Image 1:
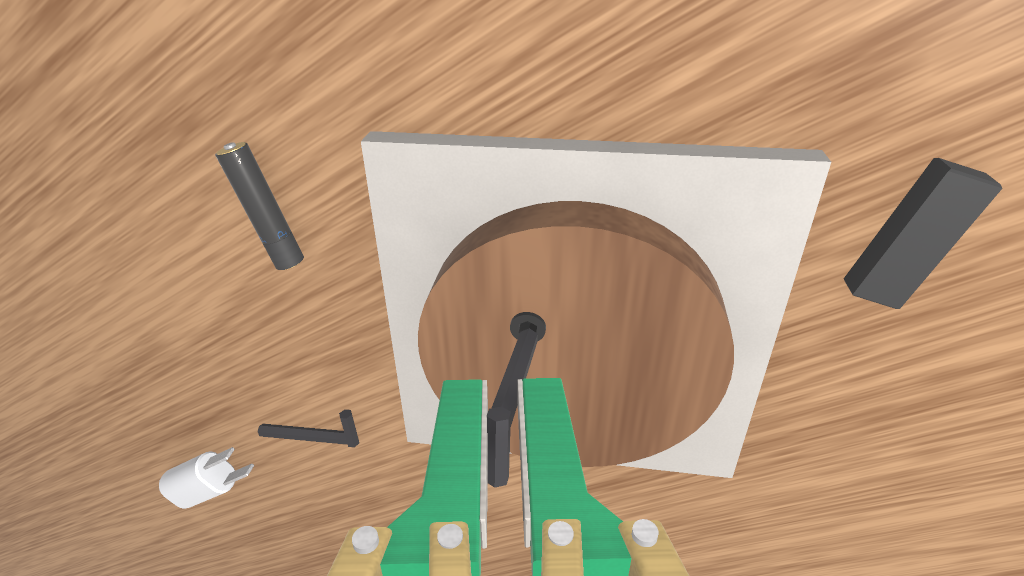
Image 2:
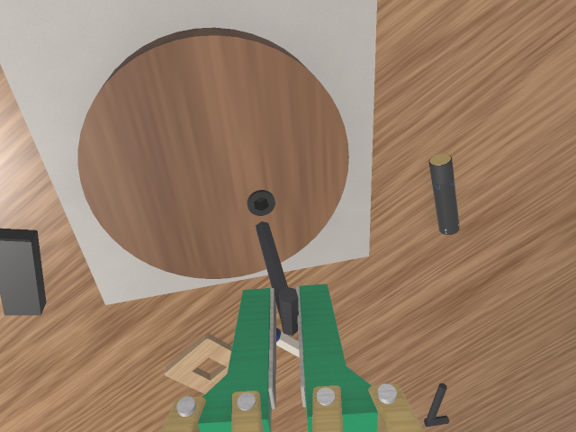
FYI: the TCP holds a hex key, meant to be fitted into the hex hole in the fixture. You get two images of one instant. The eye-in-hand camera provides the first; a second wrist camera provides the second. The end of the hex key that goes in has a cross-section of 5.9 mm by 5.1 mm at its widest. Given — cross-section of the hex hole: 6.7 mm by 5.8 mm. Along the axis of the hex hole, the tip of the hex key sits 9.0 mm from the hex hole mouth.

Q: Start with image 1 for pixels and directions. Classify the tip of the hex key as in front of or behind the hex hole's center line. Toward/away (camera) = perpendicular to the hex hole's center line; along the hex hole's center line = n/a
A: in front

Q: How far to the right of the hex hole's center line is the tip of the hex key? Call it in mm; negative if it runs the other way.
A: 1

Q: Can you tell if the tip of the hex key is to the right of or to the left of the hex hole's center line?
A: right

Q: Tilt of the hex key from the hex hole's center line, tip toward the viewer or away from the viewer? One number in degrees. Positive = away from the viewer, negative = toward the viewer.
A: 11

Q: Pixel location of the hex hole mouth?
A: x=527, y=329

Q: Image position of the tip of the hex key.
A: x=529, y=336

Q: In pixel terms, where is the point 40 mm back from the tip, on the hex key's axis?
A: x=502, y=413

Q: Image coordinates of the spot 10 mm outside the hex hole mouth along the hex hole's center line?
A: x=523, y=349

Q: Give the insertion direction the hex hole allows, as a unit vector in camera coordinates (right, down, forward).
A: [0.15, -0.55, 0.82]

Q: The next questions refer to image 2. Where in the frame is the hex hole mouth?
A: x=261, y=204

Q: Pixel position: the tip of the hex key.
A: x=262, y=226

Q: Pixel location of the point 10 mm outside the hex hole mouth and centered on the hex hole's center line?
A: x=265, y=217

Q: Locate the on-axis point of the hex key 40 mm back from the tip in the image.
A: x=286, y=310

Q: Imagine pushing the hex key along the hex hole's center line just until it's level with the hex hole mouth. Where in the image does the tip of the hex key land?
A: x=259, y=214

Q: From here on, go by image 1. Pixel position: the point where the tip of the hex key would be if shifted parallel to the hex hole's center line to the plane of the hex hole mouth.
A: x=532, y=318

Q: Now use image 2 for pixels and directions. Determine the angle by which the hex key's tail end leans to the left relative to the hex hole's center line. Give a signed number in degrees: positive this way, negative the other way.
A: -1
